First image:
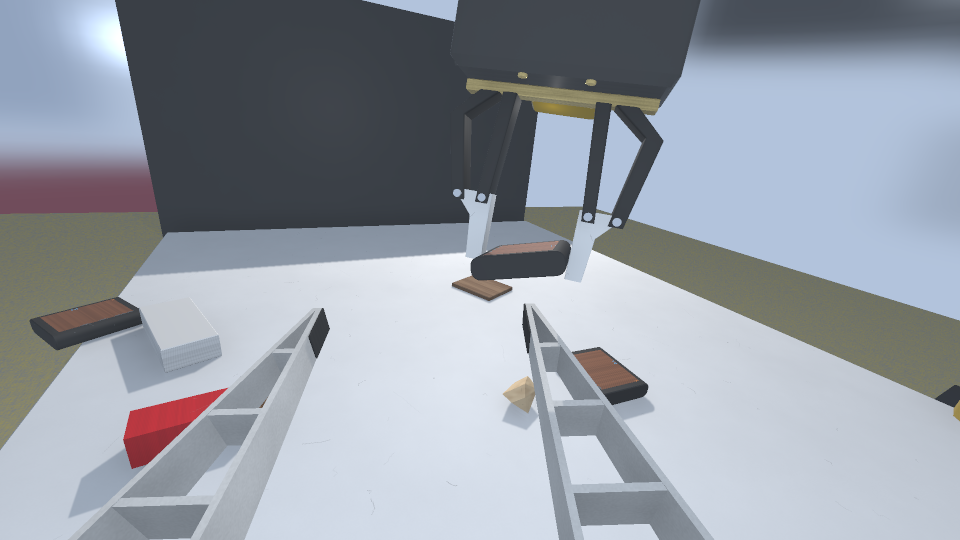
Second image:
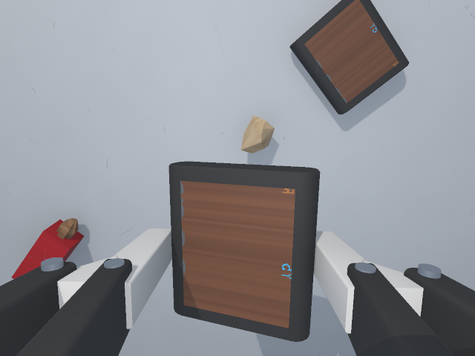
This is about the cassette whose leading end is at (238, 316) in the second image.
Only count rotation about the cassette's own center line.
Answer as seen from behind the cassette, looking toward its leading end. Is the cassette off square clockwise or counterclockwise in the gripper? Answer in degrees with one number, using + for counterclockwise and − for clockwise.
-17
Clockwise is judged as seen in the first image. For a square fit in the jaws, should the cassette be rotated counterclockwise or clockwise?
clockwise
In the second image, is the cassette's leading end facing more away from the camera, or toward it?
away
